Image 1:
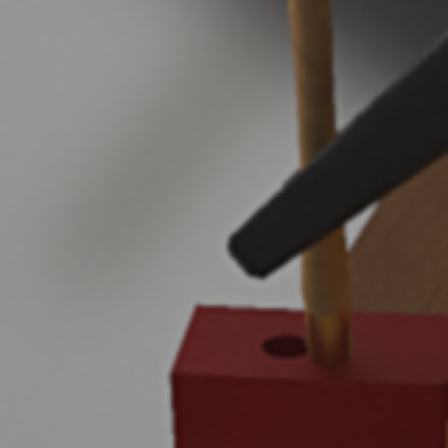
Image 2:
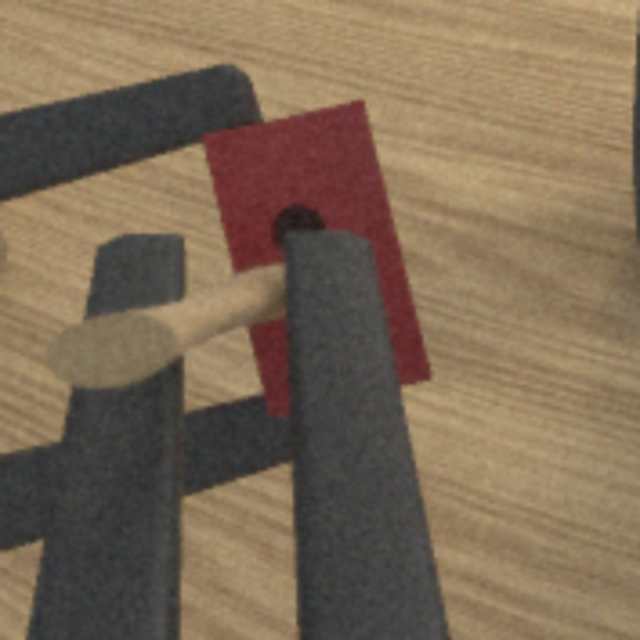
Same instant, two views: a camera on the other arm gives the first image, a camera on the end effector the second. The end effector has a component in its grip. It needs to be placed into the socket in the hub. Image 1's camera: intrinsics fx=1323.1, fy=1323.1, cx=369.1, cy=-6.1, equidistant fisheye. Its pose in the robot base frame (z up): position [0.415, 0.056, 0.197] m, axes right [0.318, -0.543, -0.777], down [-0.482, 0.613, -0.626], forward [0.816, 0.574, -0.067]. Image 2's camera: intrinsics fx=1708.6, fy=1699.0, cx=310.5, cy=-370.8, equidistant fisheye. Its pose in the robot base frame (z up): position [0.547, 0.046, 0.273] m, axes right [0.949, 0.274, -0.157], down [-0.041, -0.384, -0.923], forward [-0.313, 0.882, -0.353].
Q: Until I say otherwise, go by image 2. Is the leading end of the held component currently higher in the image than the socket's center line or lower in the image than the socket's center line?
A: Lower
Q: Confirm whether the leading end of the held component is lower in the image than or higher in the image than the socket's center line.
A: Lower
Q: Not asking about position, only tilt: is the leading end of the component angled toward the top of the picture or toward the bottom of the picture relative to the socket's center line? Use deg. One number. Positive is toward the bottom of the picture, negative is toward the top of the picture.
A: 0
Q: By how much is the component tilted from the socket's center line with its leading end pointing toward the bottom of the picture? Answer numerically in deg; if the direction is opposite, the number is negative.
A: 0
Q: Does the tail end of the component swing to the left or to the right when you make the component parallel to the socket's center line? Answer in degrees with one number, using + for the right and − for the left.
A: 11
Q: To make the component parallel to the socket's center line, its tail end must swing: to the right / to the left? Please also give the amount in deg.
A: 11° right
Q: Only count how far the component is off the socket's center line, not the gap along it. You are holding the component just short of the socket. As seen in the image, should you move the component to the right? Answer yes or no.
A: Yes
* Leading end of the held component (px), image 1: [330, 355]
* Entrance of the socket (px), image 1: [286, 346]
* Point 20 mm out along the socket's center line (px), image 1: [285, 155]
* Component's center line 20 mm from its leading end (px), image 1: [320, 177]
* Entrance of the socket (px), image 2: [298, 232]
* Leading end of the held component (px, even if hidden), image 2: [283, 286]
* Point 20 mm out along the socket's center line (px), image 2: [291, 245]
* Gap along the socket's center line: 0.5 mm
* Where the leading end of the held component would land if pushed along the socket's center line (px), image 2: [284, 285]
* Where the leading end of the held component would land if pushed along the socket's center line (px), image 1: [330, 359]
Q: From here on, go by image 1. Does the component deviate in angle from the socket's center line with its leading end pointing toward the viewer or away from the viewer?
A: Away
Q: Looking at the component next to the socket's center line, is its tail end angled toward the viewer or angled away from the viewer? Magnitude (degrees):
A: 10° toward
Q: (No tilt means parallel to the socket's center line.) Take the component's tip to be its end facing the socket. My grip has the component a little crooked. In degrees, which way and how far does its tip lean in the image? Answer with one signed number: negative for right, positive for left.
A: -3°
